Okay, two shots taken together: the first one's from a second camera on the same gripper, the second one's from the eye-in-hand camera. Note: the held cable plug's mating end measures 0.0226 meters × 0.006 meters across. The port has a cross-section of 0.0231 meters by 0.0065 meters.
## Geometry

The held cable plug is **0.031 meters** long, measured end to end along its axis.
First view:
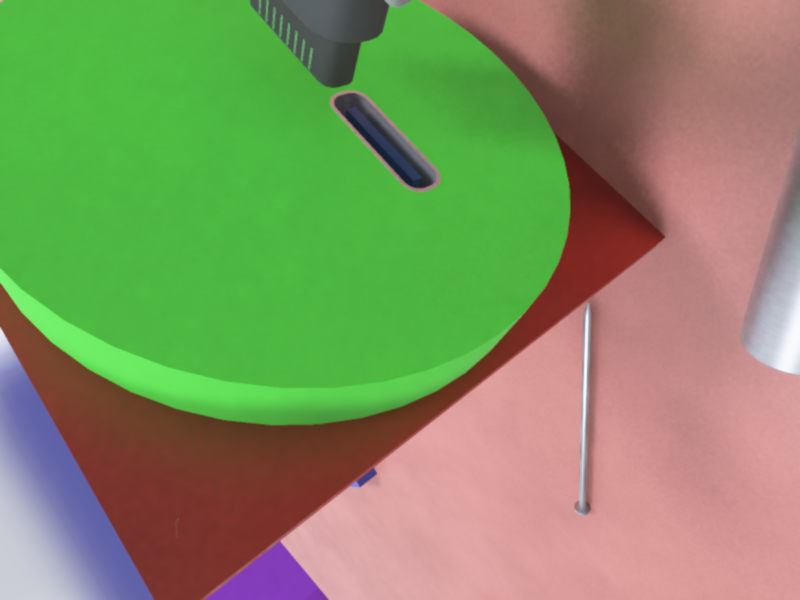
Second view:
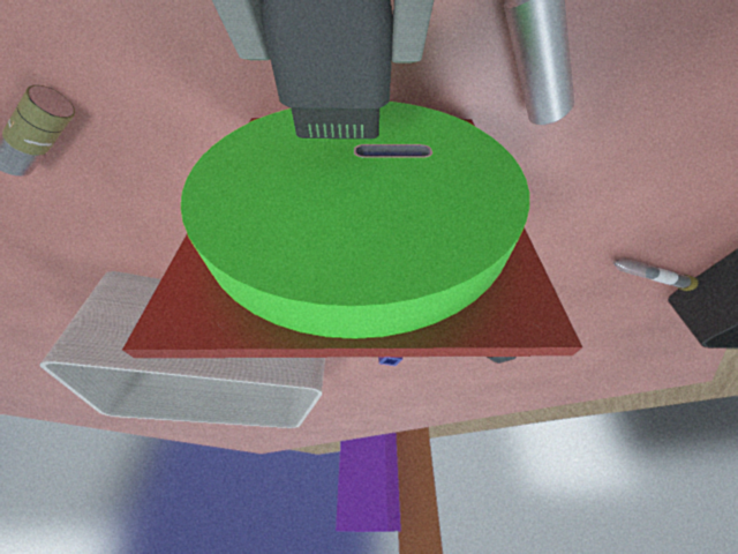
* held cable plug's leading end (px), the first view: (300, 40)
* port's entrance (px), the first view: (384, 138)
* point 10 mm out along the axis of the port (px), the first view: (400, 88)
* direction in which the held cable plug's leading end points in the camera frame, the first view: [-0.26, 0.52, 0.82]
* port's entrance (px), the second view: (392, 150)
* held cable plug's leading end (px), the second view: (338, 133)
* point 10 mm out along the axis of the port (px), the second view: (395, 117)
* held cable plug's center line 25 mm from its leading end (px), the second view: (328, 15)
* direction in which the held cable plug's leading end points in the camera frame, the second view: [-0.01, 0.64, 0.77]
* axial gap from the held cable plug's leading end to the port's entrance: 8.7 mm
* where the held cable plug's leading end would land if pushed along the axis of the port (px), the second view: (340, 162)
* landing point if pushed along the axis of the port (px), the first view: (294, 88)
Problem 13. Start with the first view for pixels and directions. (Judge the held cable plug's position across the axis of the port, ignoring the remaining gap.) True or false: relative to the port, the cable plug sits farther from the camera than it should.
True
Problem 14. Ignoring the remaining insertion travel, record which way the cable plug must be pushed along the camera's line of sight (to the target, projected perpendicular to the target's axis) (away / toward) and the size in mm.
Toward, 6.5 mm
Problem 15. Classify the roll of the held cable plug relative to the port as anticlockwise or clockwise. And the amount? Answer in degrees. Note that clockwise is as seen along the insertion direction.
clockwise, 1 degree
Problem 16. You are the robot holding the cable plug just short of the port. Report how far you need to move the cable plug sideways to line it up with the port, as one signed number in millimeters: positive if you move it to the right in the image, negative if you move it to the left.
+16.1 mm
